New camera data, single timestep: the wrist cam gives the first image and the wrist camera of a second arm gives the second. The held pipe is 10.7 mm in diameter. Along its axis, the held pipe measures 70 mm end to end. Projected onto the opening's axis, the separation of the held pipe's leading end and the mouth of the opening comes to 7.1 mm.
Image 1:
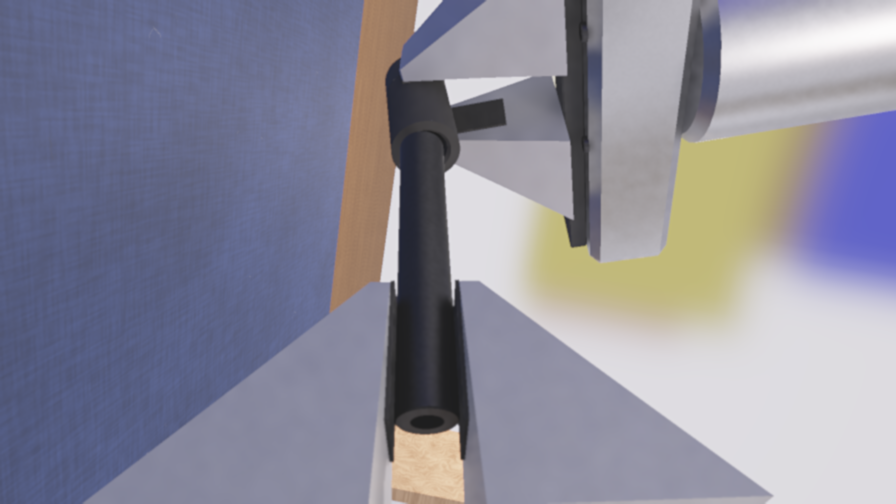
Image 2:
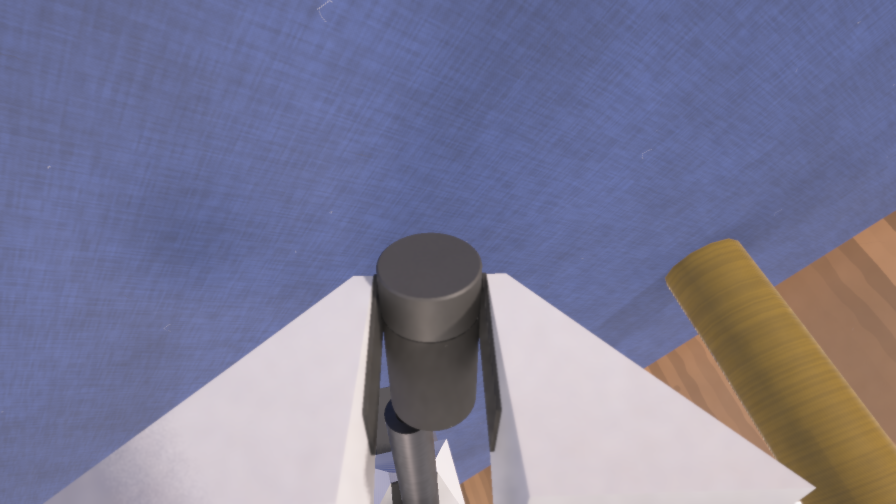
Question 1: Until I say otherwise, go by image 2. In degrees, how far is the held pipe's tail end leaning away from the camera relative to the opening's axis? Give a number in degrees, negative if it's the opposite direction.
5

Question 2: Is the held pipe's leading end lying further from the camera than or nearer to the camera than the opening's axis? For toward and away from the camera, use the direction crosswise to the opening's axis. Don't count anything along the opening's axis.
Further

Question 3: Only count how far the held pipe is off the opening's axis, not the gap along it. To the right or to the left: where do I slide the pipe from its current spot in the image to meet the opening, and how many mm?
To the right, 6 mm
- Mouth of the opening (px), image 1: (425, 151)
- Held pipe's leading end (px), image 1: (421, 149)
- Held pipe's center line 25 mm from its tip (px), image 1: (423, 221)
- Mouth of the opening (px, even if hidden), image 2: (433, 393)
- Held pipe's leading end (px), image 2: (407, 412)
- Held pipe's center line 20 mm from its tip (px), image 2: (413, 452)
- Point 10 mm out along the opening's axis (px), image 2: (434, 420)
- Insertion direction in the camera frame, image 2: [0.00, -0.78, -0.63]
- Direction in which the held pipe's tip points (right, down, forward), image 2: [-0.02, -0.72, -0.69]
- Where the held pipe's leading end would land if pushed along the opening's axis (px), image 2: (406, 393)
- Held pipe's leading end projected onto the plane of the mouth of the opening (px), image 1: (419, 133)

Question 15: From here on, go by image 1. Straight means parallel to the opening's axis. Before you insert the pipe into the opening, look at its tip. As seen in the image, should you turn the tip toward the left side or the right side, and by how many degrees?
The left side, 5 degrees

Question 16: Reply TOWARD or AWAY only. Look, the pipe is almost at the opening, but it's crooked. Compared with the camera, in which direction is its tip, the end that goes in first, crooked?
TOWARD

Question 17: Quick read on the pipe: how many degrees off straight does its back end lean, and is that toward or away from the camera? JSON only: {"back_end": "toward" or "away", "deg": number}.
{"back_end": "away", "deg": 2}
